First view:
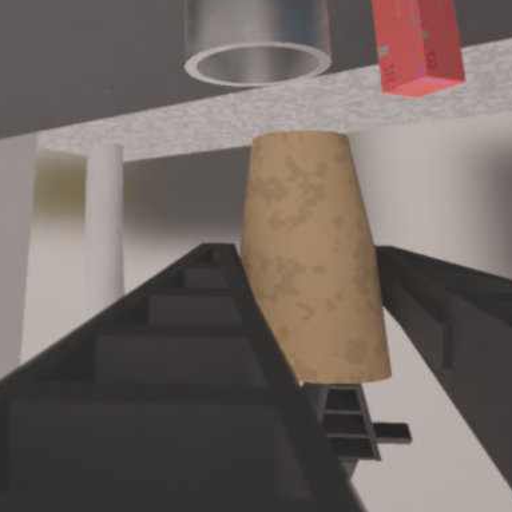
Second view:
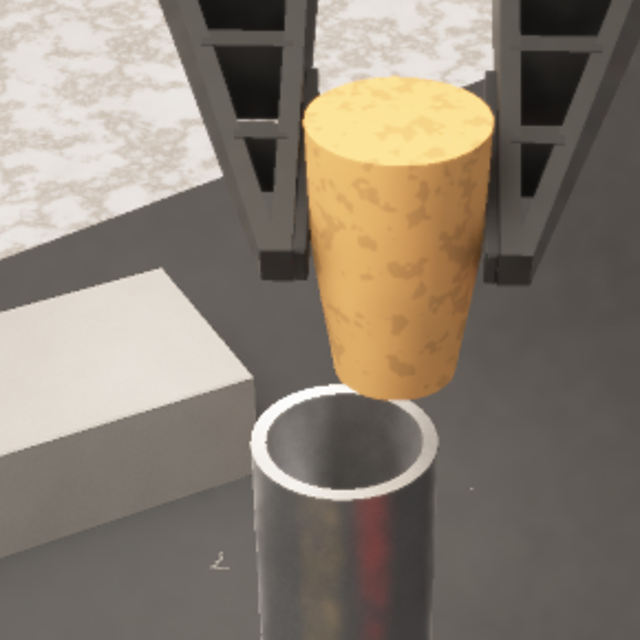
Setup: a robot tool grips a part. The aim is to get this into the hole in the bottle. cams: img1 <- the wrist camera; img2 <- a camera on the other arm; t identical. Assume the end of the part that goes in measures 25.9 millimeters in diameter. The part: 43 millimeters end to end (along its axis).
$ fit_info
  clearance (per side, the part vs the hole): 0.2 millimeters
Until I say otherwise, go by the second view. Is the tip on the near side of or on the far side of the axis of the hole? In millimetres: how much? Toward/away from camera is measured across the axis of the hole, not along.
near side, 1 mm
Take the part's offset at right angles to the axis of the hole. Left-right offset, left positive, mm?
-8 mm
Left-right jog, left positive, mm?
8 mm
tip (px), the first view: (299, 139)
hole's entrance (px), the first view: (256, 66)
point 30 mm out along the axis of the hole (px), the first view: (262, 207)
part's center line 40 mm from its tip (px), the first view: (312, 348)
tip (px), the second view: (395, 364)
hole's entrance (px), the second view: (344, 439)
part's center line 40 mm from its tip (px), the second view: (398, 141)
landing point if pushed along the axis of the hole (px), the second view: (394, 442)
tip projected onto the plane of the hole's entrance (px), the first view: (294, 67)
